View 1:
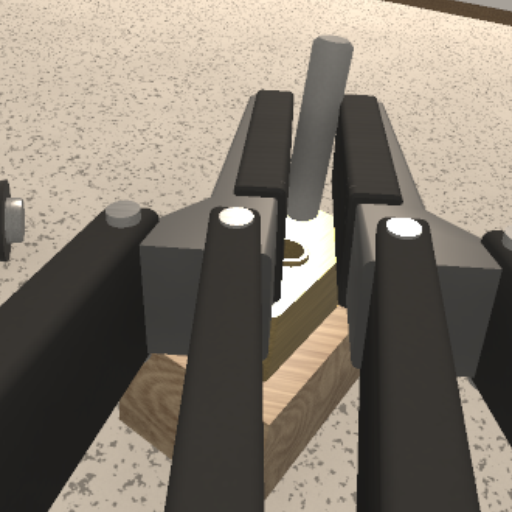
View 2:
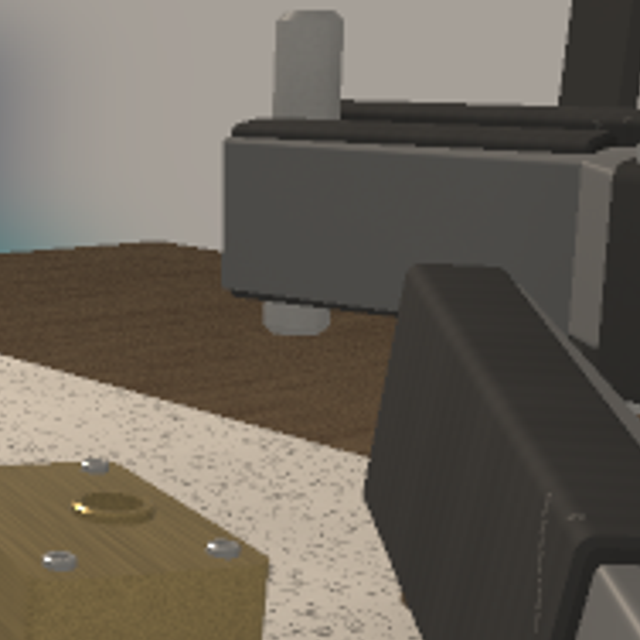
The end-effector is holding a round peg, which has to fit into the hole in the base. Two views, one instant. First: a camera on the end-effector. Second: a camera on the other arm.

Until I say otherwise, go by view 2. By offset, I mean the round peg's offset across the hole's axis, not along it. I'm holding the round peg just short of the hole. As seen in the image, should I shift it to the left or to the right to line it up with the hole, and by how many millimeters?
To the left, 22.8 mm
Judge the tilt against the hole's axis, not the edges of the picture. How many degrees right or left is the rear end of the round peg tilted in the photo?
3° left.
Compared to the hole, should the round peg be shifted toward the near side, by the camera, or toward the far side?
Toward the far side, 15.0 mm.
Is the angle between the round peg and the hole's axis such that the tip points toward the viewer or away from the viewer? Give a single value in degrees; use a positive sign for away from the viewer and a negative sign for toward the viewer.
-2
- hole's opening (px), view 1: (288, 249)
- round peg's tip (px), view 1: (299, 214)
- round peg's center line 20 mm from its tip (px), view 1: (315, 132)
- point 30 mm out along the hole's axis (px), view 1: (305, 157)
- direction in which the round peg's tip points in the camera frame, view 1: [-0.15, 0.89, 0.44]
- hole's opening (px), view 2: (113, 501)
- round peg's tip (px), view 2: (296, 332)
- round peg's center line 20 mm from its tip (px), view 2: (303, 175)
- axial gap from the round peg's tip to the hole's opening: 29.1 mm
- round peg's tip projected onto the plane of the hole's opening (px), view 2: (275, 546)
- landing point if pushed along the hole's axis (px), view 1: (280, 312)
